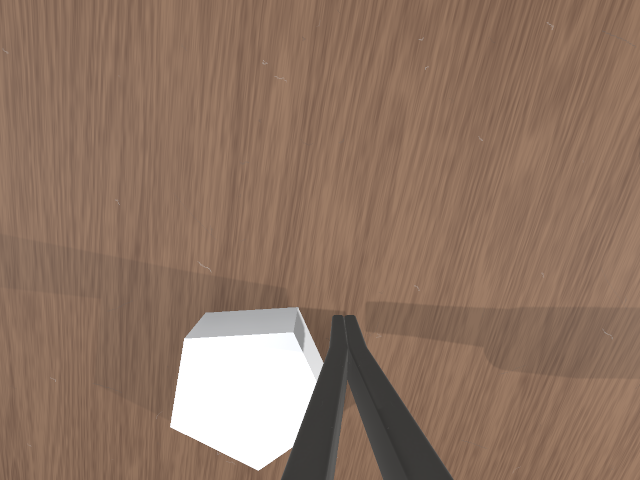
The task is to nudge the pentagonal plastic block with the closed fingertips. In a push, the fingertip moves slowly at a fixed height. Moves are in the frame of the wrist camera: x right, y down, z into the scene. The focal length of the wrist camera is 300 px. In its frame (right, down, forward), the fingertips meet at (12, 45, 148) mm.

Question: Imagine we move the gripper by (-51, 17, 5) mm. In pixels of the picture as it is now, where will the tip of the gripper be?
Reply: (242, 362)

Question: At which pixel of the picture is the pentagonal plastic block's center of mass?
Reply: (254, 381)

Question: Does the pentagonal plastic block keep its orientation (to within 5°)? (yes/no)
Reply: no

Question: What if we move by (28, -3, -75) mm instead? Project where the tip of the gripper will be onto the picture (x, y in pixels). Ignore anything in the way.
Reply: (483, 413)

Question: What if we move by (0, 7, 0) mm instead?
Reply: (343, 346)

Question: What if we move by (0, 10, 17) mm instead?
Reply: (341, 341)

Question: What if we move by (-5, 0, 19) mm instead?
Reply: (331, 321)

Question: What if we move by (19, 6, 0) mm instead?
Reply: (382, 343)

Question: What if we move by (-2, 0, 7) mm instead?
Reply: (339, 327)
